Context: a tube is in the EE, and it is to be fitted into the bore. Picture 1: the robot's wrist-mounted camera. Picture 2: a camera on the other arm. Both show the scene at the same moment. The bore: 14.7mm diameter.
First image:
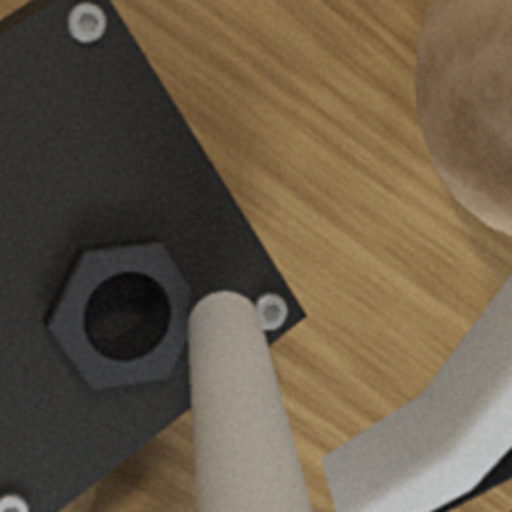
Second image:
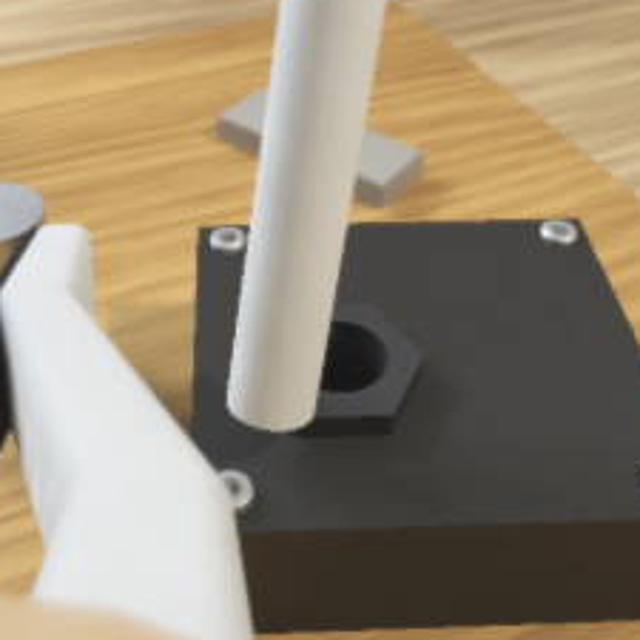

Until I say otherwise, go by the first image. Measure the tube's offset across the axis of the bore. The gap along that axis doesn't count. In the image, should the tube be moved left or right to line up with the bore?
Left

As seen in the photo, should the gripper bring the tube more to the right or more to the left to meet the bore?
It should bring it more to the left.

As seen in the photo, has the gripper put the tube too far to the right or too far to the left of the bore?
It has put it too far to the right.

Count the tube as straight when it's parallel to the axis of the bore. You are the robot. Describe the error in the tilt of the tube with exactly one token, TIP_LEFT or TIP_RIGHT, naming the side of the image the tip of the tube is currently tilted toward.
TIP_RIGHT

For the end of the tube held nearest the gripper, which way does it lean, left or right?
left

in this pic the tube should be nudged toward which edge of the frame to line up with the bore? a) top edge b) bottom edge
a

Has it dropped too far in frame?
Yes

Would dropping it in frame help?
No
